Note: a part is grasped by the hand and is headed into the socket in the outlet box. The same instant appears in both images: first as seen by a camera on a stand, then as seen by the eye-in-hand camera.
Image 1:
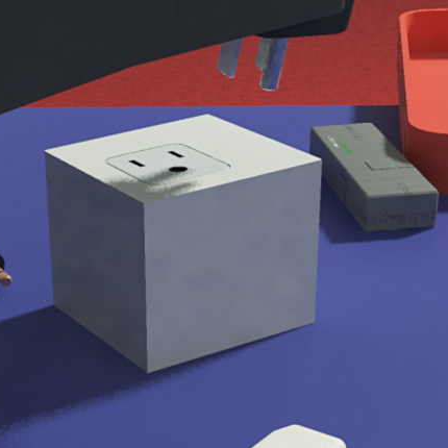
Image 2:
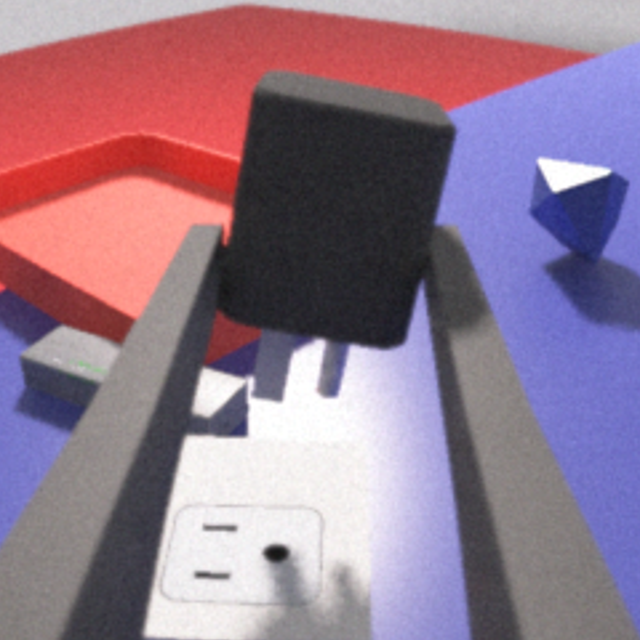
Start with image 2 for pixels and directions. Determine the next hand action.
Swing the part's top 11.6° left and 4.8° to the near side, pivoting on its tip. Move the part 12 mm left and 21 mm to the near side. Then slide it straight in.
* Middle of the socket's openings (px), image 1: [166, 163]
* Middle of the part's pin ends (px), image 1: [255, 79]
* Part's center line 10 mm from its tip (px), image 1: [263, 43]
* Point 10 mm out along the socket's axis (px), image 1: [166, 128]
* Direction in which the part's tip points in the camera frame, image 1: [-0.12, 0.81, 0.57]
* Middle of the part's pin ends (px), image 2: [296, 390]
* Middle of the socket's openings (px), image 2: [244, 552]
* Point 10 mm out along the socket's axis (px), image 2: [240, 512]
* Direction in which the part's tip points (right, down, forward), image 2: [-0.20, 0.93, 0.32]
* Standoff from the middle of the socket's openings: 21 mm
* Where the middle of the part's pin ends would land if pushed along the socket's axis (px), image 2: [299, 475]
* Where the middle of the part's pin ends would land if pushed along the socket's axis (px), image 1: [253, 155]
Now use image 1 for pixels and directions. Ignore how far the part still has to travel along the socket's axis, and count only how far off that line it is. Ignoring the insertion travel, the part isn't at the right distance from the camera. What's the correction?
Bring it closer to the camera.
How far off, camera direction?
5 mm too far from the camera.
